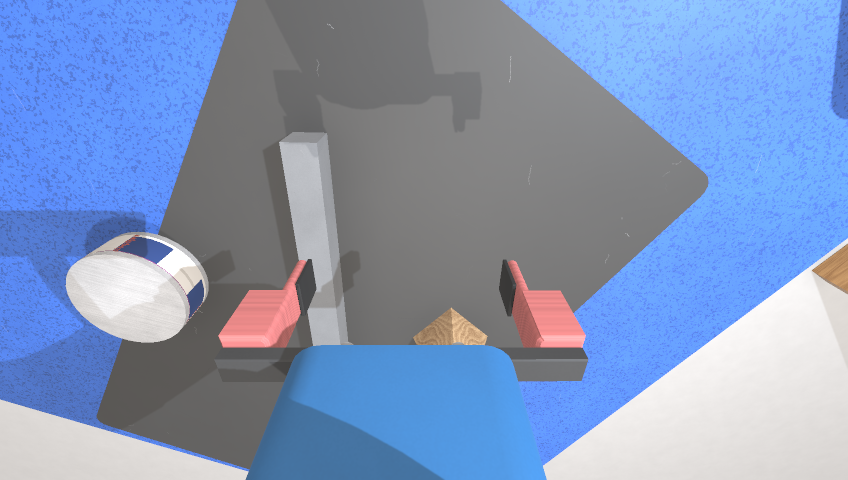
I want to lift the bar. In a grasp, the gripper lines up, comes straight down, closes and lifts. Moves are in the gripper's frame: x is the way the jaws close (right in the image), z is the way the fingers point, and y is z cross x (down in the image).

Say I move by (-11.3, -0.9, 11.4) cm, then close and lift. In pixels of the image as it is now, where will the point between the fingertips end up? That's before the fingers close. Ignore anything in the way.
(253, 172)

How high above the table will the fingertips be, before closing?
0.7 cm

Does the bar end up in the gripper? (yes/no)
no

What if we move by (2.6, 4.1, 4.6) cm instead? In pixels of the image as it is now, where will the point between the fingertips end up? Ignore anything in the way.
(453, 287)

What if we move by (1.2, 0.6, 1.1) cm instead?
(433, 272)

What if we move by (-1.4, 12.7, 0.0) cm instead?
(387, 443)

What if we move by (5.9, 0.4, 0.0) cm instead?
(537, 281)
